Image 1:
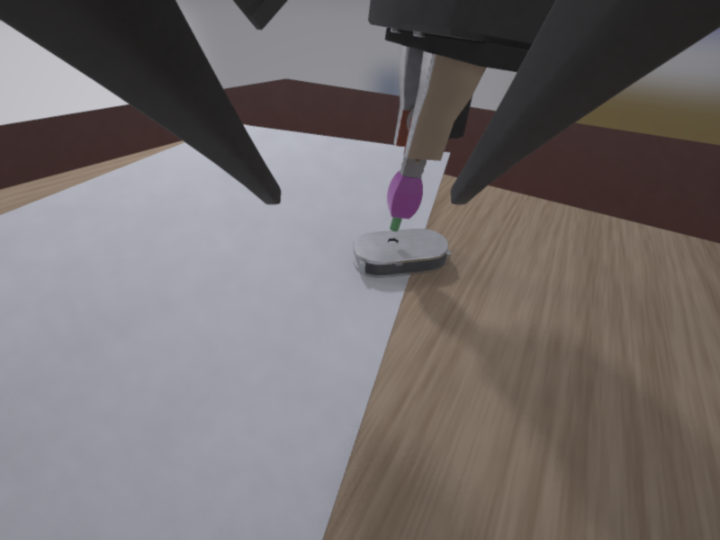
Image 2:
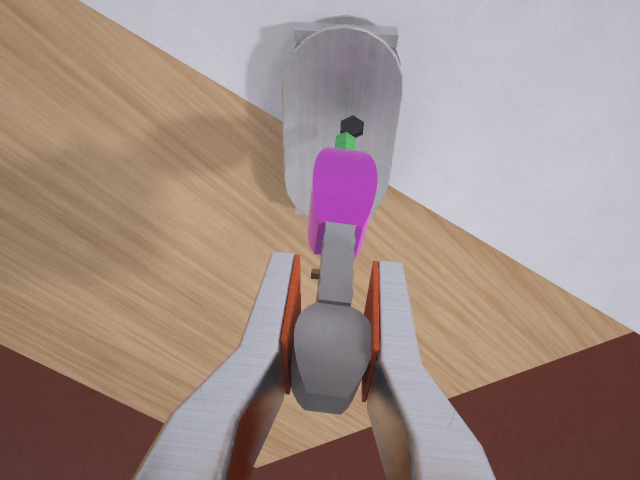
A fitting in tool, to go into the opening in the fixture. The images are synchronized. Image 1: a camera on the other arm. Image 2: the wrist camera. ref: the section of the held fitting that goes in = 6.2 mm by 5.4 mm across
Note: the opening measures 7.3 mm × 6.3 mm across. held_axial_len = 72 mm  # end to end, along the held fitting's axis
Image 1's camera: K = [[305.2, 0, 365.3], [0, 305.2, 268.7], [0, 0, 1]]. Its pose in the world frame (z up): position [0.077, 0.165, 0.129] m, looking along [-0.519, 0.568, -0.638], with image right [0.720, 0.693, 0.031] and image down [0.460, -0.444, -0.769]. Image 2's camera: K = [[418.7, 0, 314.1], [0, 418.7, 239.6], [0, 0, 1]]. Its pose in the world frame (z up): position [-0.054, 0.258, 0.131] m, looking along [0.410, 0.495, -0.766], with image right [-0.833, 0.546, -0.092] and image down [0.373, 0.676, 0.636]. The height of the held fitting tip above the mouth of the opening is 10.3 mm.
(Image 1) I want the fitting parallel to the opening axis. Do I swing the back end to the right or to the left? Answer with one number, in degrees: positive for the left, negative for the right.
9
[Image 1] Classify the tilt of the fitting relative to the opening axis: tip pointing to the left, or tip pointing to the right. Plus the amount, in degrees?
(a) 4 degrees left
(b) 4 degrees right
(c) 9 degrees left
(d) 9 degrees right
c
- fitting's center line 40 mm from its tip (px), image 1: [412, 169]
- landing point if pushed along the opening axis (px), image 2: [346, 125]
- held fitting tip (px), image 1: [394, 229]
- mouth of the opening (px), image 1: [393, 241]
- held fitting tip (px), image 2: [345, 140]
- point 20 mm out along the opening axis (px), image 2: [350, 160]
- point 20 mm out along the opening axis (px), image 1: [395, 214]
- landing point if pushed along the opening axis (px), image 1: [392, 242]
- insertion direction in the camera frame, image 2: [0.09, -0.64, 0.77]
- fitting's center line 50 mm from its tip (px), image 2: [333, 291]
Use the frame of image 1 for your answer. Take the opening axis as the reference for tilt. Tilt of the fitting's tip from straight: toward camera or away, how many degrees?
Toward, 3°
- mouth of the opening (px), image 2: [351, 127]
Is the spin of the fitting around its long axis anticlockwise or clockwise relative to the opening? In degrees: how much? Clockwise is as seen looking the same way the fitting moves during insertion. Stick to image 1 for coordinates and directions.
clockwise, 4 degrees
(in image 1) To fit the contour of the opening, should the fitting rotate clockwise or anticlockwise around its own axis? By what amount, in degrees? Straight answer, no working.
anticlockwise, 4 degrees
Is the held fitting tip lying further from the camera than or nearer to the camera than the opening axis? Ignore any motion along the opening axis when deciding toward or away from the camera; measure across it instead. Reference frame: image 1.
nearer
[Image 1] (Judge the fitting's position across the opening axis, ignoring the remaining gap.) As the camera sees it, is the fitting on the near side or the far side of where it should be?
the near side
